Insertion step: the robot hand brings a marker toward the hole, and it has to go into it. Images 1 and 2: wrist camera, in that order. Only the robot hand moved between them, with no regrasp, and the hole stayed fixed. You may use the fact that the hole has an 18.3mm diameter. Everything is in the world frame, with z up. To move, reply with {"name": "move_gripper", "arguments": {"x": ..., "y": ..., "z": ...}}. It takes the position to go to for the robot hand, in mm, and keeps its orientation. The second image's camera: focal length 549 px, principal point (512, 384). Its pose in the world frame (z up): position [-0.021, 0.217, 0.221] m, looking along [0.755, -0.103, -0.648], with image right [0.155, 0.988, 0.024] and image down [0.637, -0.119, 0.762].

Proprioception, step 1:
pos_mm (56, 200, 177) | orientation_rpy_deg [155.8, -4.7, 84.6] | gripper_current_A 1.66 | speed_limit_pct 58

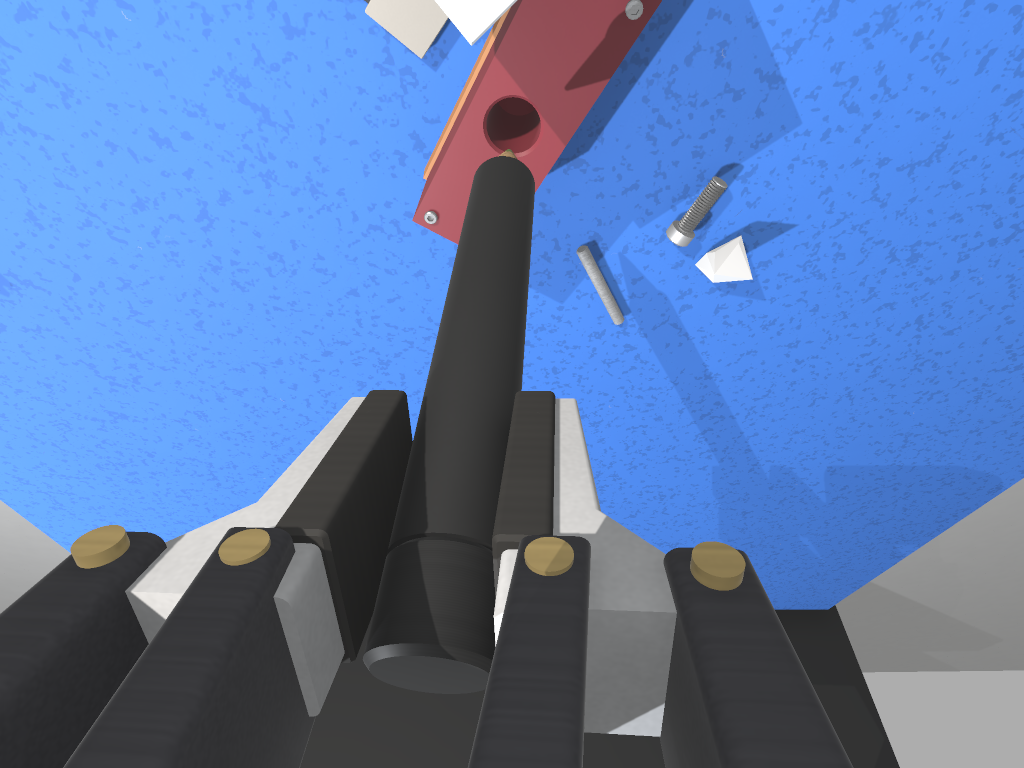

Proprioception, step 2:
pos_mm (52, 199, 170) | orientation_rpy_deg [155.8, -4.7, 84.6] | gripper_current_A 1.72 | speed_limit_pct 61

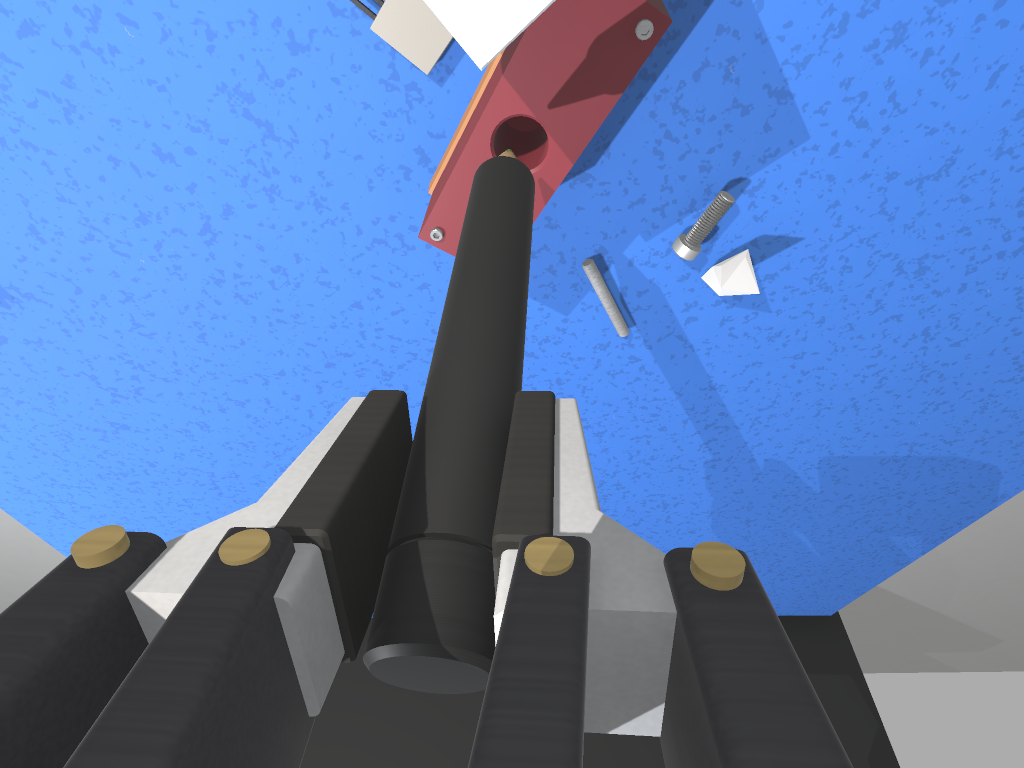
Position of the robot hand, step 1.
(56, 200, 177)
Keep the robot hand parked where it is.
{"name": "move_gripper", "arguments": {"x": 52, "y": 199, "z": 170}}
